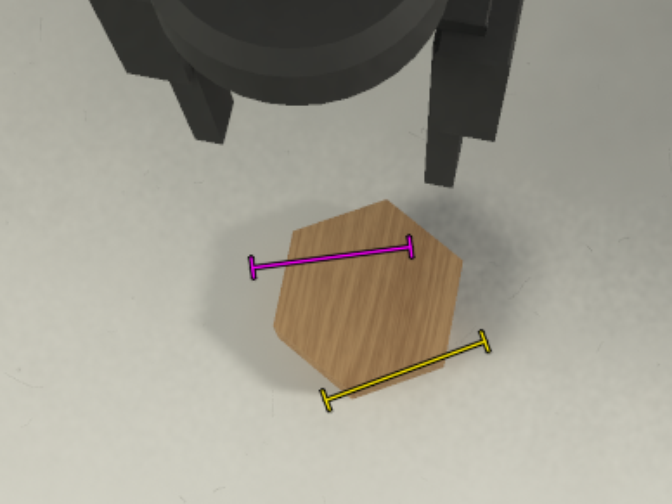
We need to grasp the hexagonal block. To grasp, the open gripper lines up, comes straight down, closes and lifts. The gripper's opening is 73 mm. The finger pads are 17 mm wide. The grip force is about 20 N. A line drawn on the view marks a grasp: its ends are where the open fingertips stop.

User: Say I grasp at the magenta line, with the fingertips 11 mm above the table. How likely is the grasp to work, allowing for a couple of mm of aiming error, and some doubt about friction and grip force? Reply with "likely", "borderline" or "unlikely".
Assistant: unlikely
